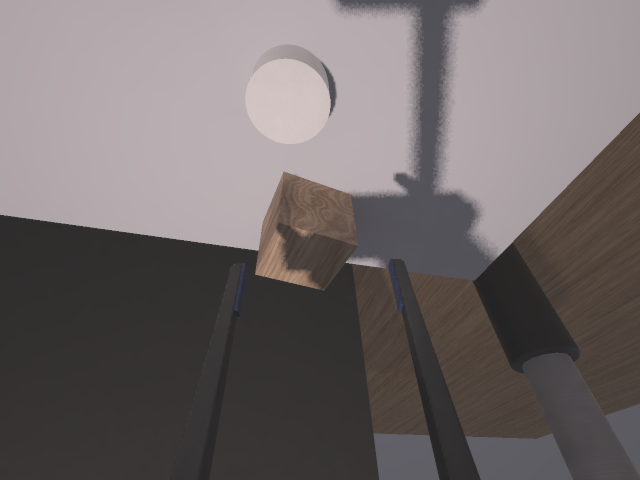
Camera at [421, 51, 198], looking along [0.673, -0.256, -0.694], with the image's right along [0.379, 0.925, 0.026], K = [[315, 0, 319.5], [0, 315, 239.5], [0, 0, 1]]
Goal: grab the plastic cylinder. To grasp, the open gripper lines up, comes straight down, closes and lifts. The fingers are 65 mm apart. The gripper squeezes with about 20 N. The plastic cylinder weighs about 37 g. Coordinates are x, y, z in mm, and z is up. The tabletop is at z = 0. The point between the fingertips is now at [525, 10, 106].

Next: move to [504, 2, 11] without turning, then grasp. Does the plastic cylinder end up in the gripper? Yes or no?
No

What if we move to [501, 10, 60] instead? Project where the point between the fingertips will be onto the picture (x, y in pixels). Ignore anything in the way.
[297, 167]

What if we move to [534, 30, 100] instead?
[363, 255]
